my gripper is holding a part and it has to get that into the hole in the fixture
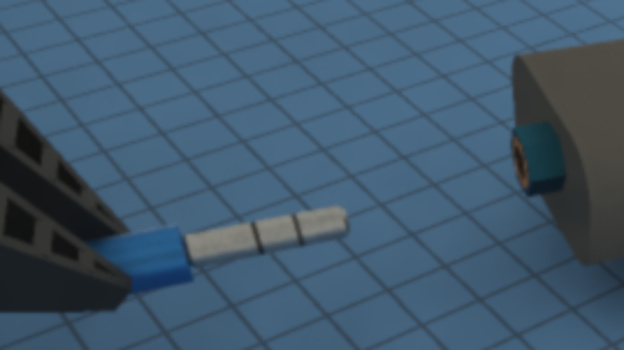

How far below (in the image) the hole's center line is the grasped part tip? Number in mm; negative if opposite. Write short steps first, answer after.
Leading end at (347, 220), hole at (520, 162)
Gap along the axis ≈ 38.0 mm
Pushed straight in, it lands at (533, 184)
Its miss has a component of 24.1 px down in the image
Scale that way ≈ 4.95 px/mm
Offset = 24.1 / 4.95 = 4.9 mm
Answer: 4.9
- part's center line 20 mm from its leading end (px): (241, 241)
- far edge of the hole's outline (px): (516, 163)
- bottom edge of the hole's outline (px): (523, 179)
